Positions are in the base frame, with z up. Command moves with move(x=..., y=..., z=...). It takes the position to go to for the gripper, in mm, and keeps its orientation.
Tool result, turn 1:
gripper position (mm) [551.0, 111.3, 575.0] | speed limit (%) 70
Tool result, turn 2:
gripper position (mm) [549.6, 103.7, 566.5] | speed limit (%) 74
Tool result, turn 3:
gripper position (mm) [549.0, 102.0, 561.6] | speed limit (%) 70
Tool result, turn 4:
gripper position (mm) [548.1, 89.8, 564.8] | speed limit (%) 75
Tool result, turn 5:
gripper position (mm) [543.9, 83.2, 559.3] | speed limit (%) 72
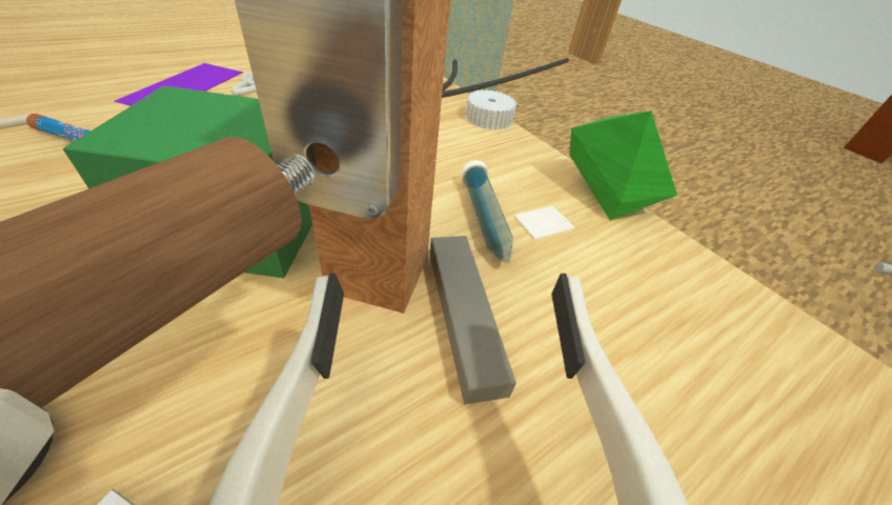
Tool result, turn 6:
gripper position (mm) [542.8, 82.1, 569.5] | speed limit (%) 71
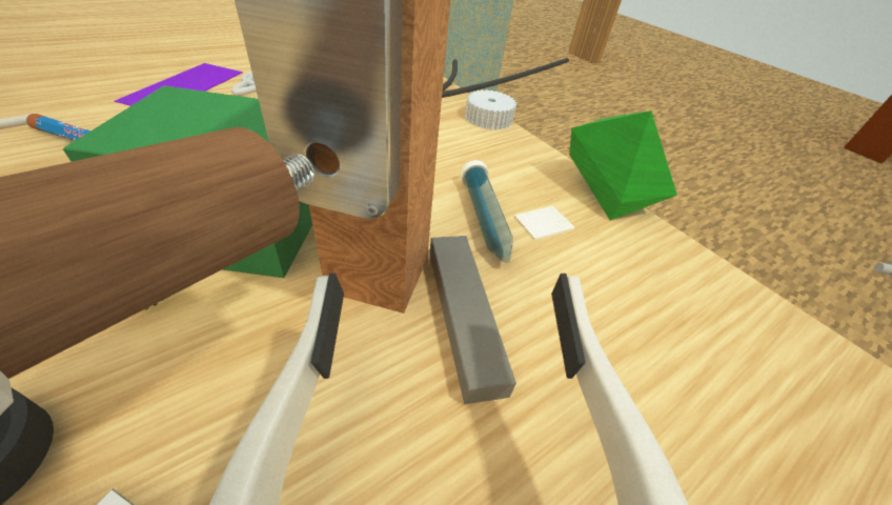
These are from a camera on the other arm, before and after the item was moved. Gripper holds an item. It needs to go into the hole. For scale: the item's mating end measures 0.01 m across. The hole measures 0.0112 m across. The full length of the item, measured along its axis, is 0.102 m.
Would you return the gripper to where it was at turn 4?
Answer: move(x=548.1, y=89.8, z=564.8)
